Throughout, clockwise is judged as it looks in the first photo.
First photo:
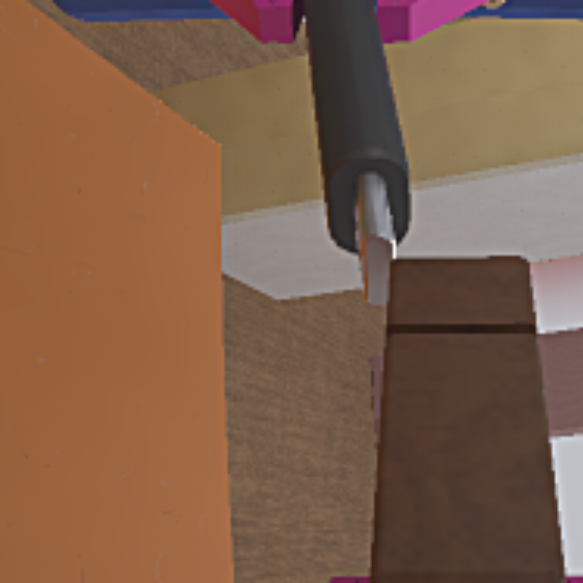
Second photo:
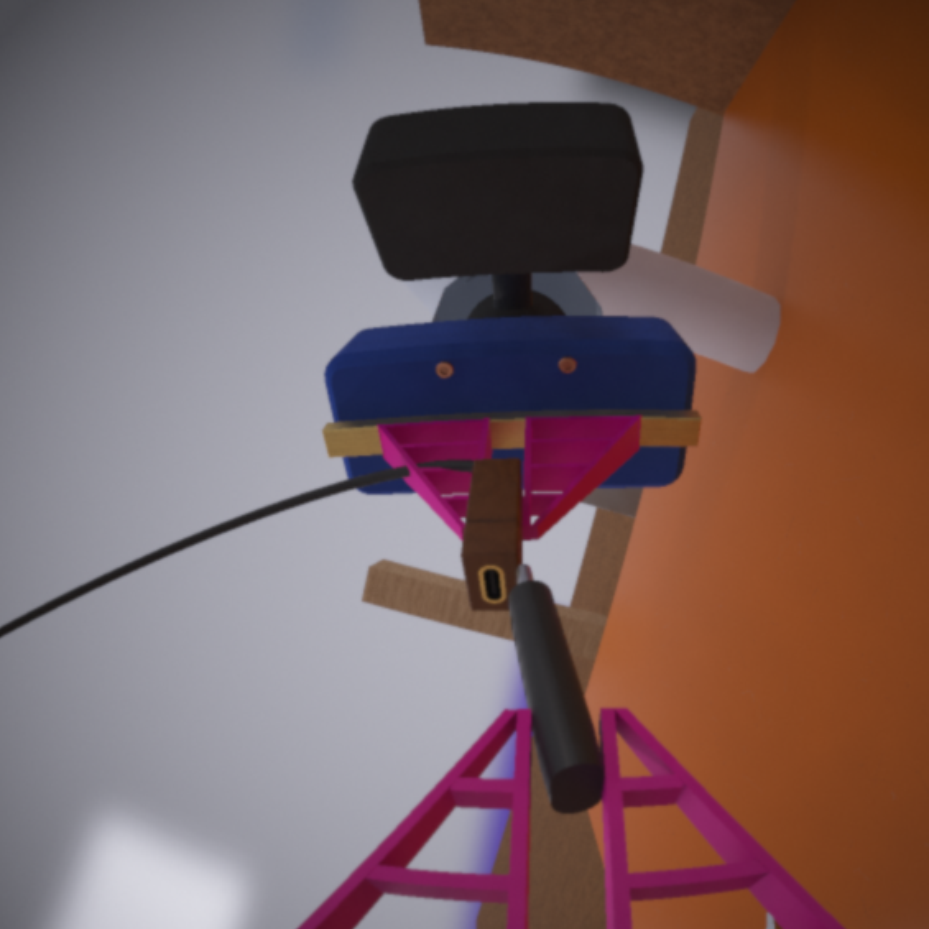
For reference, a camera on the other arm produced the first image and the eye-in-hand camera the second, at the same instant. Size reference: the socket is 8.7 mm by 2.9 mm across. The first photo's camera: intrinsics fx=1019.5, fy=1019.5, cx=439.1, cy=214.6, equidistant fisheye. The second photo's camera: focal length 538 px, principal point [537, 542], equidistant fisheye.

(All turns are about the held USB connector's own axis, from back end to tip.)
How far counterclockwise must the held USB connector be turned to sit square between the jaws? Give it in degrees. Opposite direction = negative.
1
